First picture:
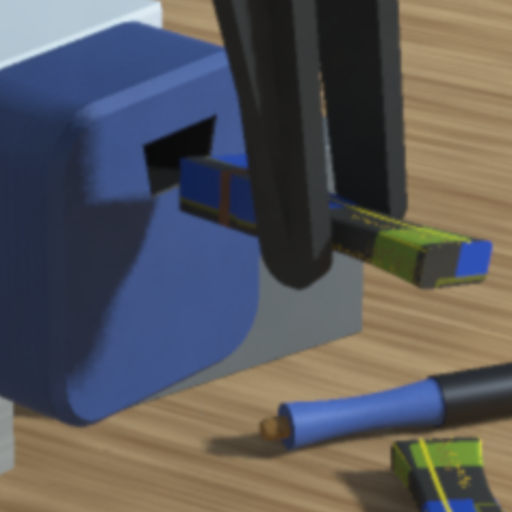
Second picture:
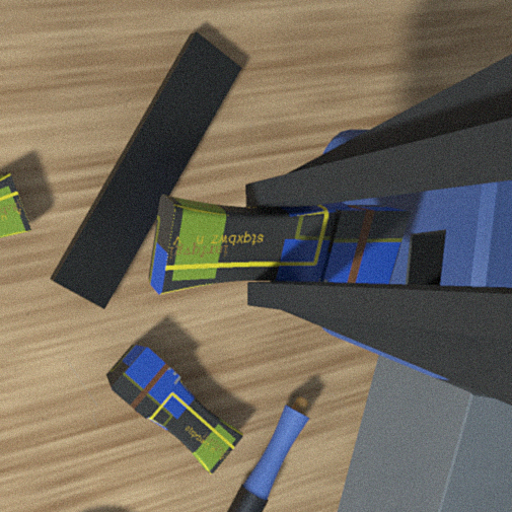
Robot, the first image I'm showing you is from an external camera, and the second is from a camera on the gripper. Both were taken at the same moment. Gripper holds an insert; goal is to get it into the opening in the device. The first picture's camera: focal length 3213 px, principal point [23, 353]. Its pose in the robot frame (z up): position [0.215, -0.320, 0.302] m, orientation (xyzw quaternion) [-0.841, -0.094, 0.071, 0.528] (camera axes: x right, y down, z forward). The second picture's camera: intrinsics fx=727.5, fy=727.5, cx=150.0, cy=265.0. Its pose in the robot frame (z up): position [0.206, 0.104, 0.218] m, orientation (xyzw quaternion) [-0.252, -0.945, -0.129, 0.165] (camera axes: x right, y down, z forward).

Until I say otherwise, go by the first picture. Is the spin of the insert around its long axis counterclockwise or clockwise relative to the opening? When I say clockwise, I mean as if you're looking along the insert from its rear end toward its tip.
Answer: Clockwise
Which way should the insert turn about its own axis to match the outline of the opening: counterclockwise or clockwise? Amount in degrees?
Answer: 14.6° counterclockwise
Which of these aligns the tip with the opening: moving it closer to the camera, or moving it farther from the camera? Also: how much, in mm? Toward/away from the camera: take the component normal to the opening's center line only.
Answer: 5.8 mm farther
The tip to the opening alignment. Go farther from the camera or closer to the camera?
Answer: Farther
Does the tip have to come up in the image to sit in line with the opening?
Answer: Yes
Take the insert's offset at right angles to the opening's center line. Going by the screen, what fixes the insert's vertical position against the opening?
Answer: Bring it higher
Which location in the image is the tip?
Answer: [208, 181]
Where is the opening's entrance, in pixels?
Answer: [180, 157]
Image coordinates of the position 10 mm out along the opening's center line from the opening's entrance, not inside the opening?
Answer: [224, 172]
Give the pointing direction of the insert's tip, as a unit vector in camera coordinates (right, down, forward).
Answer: [-0.72, -0.29, 0.63]
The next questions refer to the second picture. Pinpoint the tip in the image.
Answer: [385, 242]
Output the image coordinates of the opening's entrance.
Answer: [423, 269]
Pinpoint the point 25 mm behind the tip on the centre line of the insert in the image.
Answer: [285, 243]
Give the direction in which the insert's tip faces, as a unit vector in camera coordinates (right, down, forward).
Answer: [0.93, -0.02, 0.38]
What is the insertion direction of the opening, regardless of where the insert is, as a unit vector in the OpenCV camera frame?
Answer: [0.93, -0.02, 0.38]
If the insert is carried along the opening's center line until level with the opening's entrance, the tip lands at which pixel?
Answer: [429, 242]
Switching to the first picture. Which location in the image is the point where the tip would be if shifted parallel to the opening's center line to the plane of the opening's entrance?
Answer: [155, 164]
